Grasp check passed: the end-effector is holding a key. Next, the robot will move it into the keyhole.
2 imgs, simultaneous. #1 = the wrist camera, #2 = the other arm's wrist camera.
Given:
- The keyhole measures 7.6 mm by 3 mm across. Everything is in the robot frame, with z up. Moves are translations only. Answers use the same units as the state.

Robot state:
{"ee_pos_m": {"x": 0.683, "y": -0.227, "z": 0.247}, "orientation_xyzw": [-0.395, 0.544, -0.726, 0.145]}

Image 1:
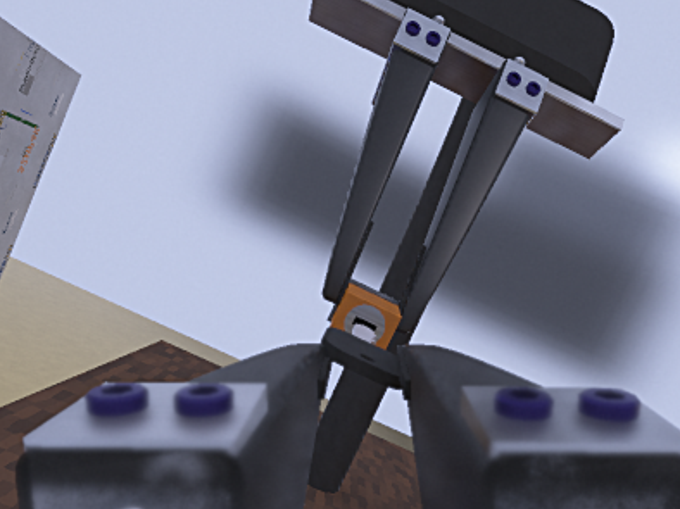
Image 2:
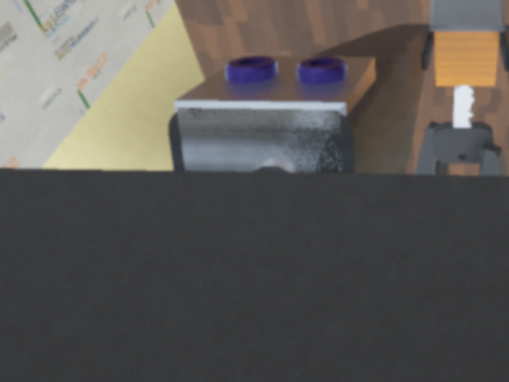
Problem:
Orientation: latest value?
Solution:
[-0.395, 0.544, -0.726, 0.145]
